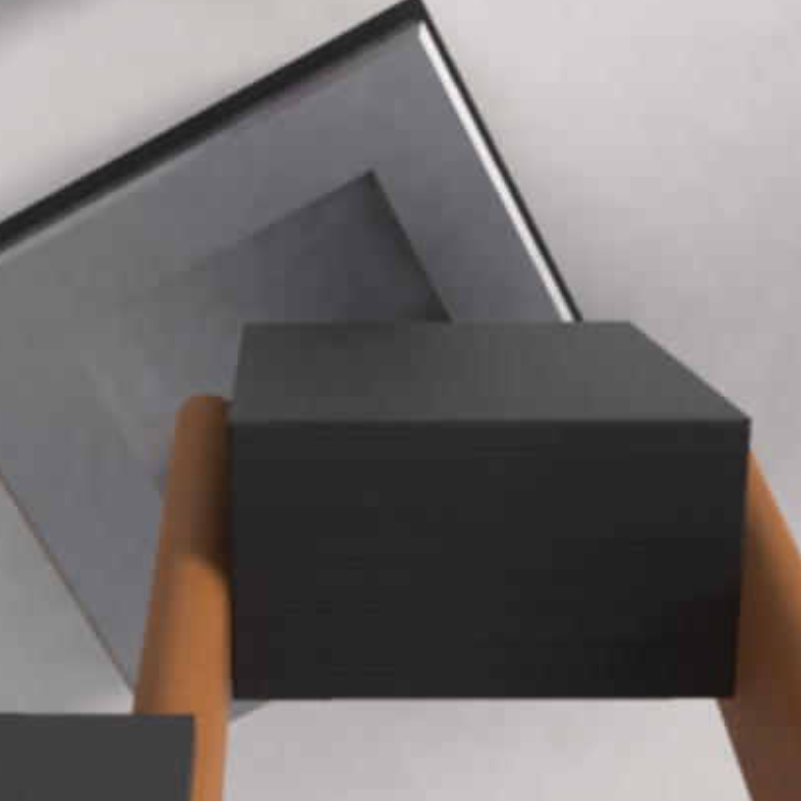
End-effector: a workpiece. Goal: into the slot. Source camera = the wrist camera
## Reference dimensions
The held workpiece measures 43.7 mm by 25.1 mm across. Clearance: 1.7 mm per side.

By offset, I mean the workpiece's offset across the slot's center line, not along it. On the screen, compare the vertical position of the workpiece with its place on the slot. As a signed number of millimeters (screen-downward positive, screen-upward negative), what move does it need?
-3 mm

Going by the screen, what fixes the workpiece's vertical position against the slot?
Bring it higher

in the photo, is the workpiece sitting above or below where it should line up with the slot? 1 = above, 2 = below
2

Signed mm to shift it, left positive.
19 mm

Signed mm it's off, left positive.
-19 mm

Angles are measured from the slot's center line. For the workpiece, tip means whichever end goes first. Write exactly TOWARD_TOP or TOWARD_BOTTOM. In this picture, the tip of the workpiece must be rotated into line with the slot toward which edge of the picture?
TOWARD_TOP

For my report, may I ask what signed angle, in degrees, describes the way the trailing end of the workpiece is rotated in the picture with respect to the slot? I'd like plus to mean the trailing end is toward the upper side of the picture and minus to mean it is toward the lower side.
+2°

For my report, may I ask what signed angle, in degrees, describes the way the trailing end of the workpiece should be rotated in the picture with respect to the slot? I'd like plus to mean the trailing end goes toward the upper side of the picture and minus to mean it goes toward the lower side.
-2°

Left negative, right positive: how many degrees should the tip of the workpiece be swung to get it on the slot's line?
-2°

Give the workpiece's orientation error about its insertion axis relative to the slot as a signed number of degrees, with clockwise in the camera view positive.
28°

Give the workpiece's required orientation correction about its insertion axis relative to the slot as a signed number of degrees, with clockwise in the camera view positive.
-28°

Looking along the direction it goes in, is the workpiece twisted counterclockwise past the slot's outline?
No.
